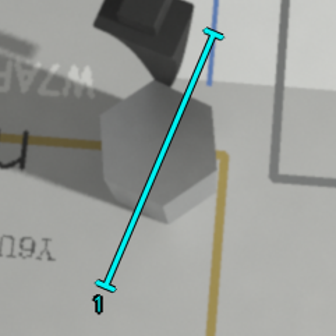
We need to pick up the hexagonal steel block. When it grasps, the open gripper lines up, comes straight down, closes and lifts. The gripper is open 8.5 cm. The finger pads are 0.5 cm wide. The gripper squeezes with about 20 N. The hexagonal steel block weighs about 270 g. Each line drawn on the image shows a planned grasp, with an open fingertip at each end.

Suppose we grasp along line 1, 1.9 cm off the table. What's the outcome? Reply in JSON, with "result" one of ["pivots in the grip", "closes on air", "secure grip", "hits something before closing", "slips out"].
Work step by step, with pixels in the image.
Open fingertips: (105, 286) and (213, 33)
Way in: clear.
The fingers overlap it by 2.0 cm from their tips.
Width at the pads: 3.2 cm
Once gripped, the pads press on it head-on.
Weight: about 270 g
Center of mass: (161, 156), 0.0 cm horizontally from the middle of where it's gripped
The pads can hold that.
Answer: {"result": "secure grip"}
